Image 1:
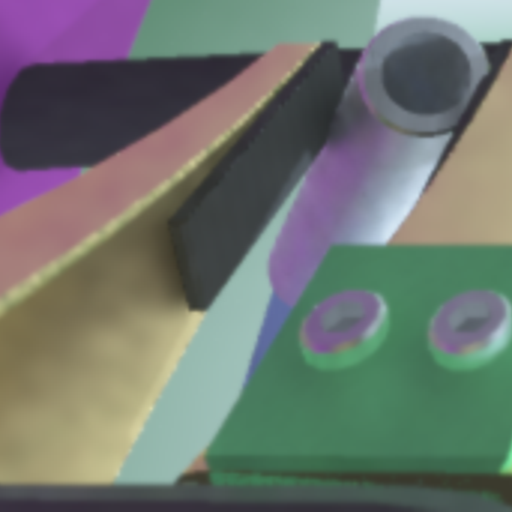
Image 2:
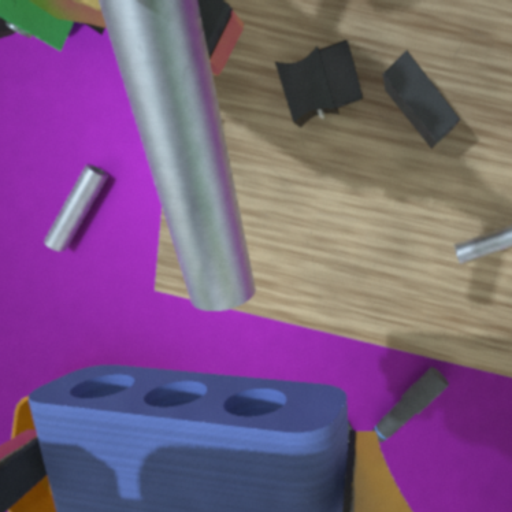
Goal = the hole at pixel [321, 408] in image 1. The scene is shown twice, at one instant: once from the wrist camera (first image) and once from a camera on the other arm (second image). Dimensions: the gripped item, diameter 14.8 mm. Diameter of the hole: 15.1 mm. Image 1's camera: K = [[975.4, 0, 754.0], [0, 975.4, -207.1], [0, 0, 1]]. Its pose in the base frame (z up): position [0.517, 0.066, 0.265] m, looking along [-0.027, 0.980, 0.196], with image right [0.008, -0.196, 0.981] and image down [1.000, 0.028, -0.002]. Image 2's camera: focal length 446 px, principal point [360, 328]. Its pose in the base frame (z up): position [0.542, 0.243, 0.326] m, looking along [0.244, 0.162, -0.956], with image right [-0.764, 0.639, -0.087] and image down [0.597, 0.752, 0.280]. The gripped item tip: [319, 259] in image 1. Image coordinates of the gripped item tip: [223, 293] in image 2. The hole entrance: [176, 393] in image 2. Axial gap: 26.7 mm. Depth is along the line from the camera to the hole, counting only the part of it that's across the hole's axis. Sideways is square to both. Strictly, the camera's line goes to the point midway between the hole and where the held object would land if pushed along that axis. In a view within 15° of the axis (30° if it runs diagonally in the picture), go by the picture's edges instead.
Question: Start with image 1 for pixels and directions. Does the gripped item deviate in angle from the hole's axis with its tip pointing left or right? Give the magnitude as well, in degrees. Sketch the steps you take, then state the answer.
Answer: Tip at [319, 259]
50 mm back along its center line: [390, 135]
If it were straight, that would be at [251, 132]
The difference has a component of 132.2 px right
At about 8.41 px/mm, that's 132.2 / 8.41 = 15.7 mm
Its back end leans asin(15.7 / 50) = 18° that way, so its tip points left
=> Left, 18°

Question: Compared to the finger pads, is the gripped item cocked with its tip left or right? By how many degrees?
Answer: Left, 30°

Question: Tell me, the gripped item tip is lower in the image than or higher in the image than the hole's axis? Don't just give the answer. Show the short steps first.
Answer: Tip at [319, 259], hole at [321, 408]
Gap along the axis ≈ 26.7 mm
Pushed straight in, it lands at [343, 305]
Its miss has a component of 106.1 px up in the image
Scale that way ≈ 6.71 px/mm
Offset = 106.1 / 6.71 = 15.8 mm
=> Higher

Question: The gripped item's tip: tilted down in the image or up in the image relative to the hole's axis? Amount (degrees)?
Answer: Down, 2°
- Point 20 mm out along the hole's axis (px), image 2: [165, 318]
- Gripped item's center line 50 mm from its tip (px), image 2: [158, 36]
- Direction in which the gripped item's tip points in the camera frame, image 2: [0.04, 0.81, 0.58]
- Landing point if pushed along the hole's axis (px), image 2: [233, 397]

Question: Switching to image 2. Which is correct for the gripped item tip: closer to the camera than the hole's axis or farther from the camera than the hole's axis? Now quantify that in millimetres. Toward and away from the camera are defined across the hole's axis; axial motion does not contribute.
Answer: Closer, 8.2 mm
